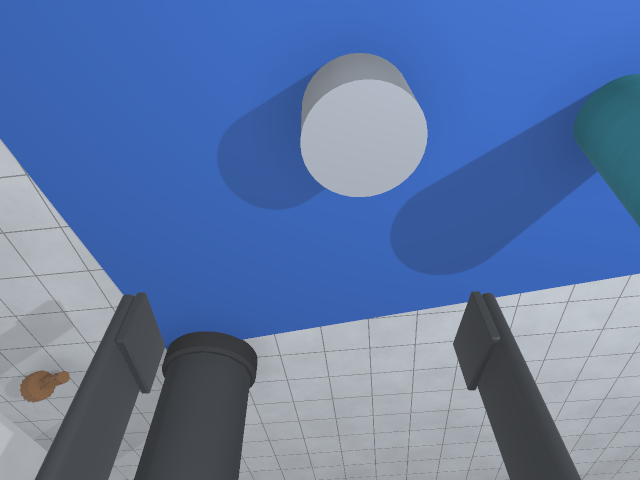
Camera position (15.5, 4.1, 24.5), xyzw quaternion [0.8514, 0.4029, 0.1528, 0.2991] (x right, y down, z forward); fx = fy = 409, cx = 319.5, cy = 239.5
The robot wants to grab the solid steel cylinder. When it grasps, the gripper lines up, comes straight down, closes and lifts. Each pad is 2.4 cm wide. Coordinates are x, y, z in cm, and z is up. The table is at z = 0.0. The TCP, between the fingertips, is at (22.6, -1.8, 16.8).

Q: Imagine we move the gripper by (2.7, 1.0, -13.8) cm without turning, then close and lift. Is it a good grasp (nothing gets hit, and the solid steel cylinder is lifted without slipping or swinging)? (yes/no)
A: yes

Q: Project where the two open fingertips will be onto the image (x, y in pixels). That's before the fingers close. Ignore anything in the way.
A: (276, 147) and (429, 148)

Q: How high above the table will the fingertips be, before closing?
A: 3.0 cm

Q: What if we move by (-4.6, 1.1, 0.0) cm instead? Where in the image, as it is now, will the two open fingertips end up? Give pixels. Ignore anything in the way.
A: (14, 194) and (413, 194)

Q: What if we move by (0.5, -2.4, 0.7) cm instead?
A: (113, 380) and (403, 377)

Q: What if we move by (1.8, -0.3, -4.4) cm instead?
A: (222, 258) and (443, 258)

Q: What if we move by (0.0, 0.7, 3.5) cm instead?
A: (129, 436) and (536, 431)
